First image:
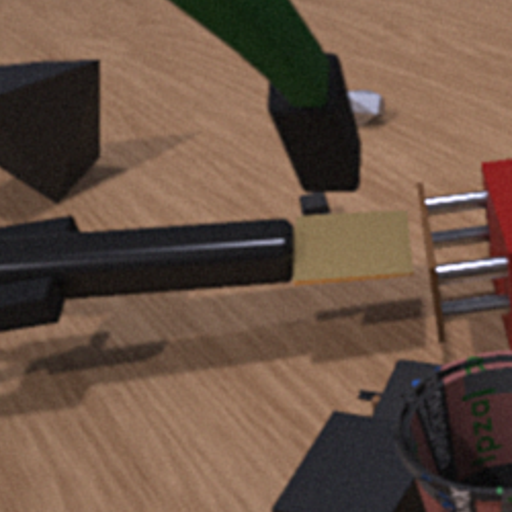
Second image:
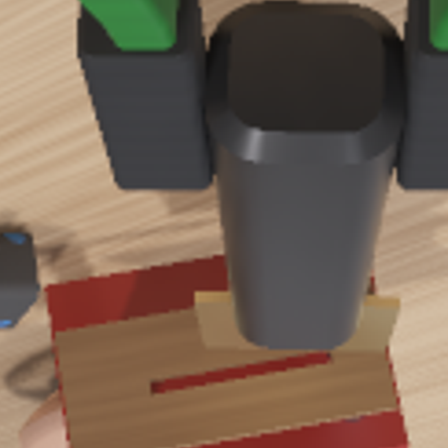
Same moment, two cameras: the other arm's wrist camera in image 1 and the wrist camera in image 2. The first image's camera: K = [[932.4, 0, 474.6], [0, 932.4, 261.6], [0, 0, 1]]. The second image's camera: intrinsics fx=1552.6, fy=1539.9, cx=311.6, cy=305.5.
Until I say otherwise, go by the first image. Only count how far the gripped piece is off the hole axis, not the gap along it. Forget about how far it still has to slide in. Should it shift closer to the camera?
Yes
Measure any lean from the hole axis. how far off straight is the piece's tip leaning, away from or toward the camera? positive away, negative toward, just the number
+2°
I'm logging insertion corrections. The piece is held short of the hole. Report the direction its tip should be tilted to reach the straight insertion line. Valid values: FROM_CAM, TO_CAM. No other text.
TO_CAM
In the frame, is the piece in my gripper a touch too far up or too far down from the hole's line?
up
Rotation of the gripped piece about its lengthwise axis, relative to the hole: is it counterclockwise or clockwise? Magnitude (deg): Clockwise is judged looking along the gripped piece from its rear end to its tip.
Clockwise, 12°
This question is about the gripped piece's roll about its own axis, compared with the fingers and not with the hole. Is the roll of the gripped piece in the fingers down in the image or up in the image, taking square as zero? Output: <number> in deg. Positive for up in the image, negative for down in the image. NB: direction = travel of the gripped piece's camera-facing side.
-1
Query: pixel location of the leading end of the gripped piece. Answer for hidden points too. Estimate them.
[410, 241]
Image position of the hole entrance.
[426, 251]
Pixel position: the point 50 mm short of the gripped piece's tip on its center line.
[221, 255]
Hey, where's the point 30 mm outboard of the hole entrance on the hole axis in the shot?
[311, 266]
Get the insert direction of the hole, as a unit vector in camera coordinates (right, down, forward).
[0.99, -0.13, 0.06]
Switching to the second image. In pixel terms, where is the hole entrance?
[241, 370]
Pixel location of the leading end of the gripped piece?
[295, 347]
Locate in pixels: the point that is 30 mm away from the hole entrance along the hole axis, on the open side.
[233, 313]
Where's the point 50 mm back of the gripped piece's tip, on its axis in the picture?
[298, 261]
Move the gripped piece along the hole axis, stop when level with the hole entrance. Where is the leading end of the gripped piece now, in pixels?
[295, 354]
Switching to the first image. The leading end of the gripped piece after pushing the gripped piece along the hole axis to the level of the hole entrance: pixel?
[424, 239]
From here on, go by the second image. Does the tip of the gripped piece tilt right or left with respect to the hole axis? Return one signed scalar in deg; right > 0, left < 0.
0
